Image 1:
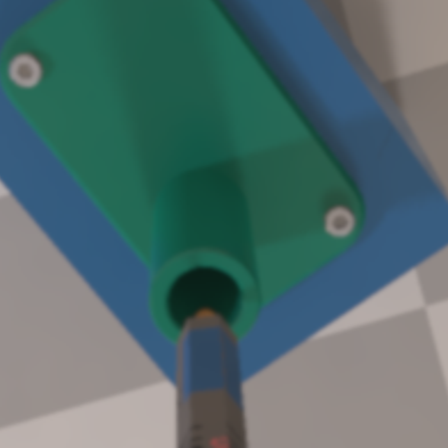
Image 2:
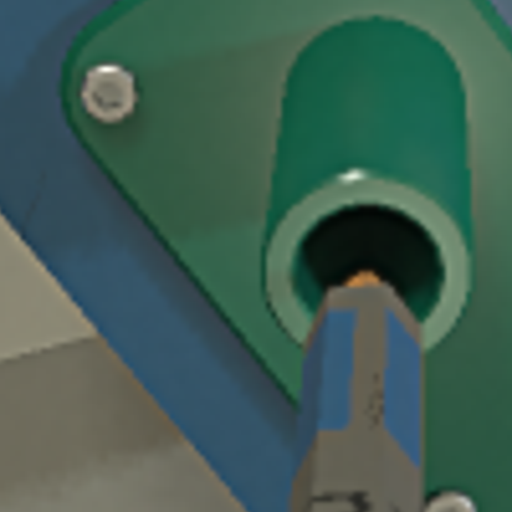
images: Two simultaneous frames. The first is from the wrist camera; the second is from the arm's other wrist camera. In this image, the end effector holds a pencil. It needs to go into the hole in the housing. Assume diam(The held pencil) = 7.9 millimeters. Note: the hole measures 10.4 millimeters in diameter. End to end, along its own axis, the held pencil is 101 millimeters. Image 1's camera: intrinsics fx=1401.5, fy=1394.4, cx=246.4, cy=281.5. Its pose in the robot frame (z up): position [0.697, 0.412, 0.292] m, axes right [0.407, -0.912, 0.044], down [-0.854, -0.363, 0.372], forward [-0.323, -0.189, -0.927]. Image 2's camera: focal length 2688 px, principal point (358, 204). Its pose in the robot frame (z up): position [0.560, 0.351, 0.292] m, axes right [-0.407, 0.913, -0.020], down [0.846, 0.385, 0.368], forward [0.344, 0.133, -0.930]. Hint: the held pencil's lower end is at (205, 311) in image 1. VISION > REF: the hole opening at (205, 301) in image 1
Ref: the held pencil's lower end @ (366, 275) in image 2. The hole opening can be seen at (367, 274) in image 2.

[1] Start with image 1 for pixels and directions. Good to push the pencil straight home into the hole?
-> Yes. It's lined up and straight, so guide it straight in.
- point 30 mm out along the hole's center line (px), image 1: (209, 399)
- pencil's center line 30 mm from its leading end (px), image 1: (210, 411)
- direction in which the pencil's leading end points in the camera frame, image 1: [-0.05, -0.37, 0.93]
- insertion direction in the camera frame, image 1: [-0.04, -0.37, 0.93]
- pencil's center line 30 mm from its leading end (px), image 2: (357, 469)
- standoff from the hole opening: 2 mm
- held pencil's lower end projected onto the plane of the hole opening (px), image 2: (366, 265)
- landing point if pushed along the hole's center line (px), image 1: (205, 306)
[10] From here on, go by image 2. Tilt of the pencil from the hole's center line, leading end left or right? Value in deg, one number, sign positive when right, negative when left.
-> 0
